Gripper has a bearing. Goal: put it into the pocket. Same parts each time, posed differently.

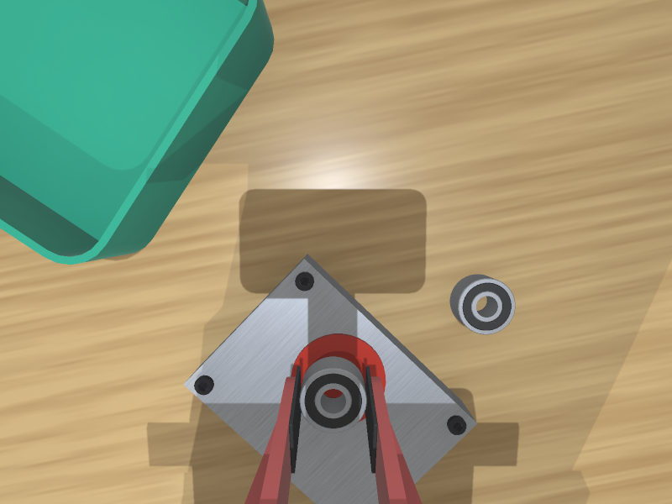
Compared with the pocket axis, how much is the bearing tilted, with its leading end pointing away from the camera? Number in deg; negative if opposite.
0.0
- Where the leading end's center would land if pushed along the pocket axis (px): (333, 381)
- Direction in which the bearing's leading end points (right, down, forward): [0.00, -0.08, 1.00]

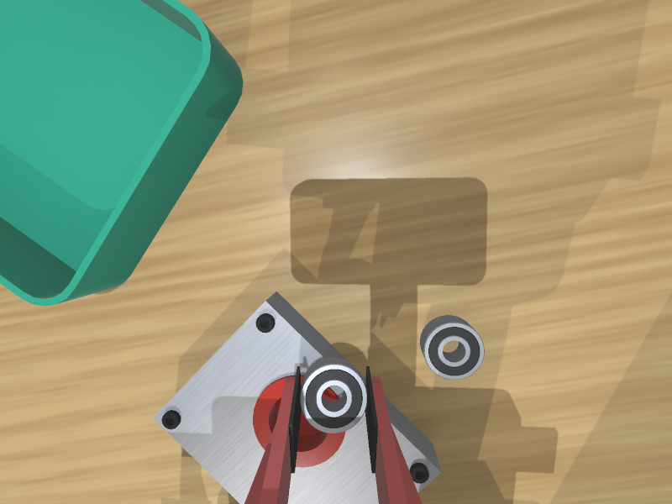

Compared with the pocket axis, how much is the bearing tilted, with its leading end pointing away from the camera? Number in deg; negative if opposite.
+11.3
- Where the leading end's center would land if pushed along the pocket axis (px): (333, 384)
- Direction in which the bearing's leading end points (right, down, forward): [-0.06, 0.09, 0.99]

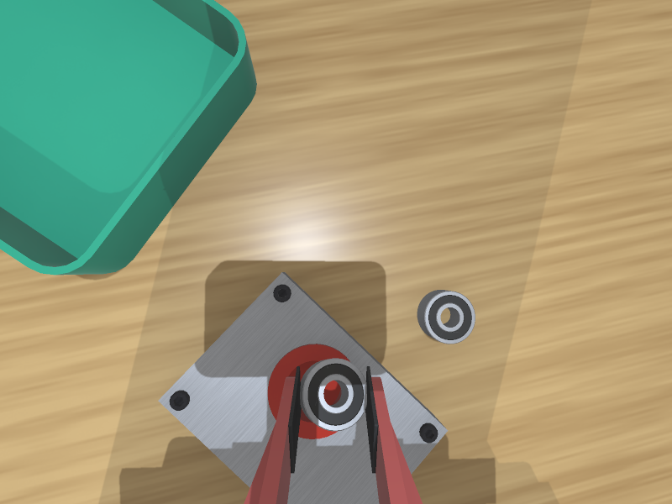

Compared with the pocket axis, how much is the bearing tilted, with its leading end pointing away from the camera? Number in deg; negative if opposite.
+14.1
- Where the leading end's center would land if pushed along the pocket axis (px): (327, 383)
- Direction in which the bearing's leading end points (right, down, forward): [-0.22, 0.33, 0.92]
